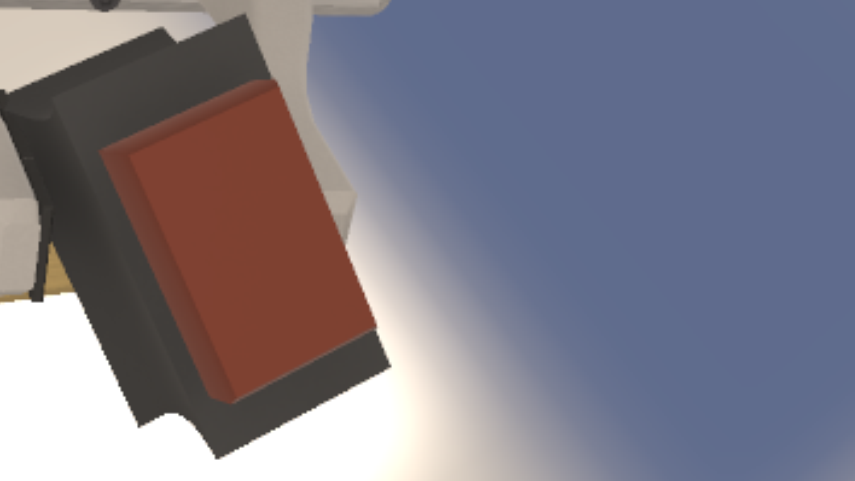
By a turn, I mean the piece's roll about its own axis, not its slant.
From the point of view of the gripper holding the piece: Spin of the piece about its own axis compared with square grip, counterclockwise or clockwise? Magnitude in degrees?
Clockwise, 23 deg

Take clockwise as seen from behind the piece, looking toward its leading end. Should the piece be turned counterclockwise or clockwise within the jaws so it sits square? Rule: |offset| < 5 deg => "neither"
Counterclockwise
